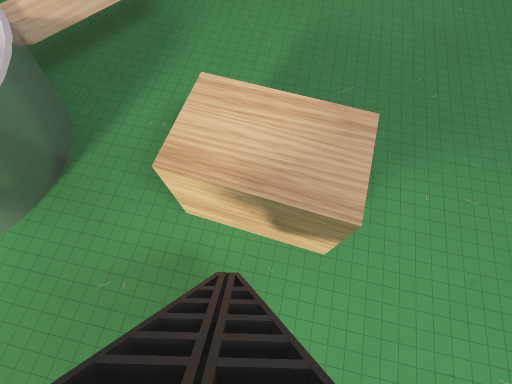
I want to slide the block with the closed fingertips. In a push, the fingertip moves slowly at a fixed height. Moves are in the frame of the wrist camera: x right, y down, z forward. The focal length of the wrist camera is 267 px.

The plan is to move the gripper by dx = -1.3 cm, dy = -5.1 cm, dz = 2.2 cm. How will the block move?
It slides, and turns clockwise by about 20° (seen from above).
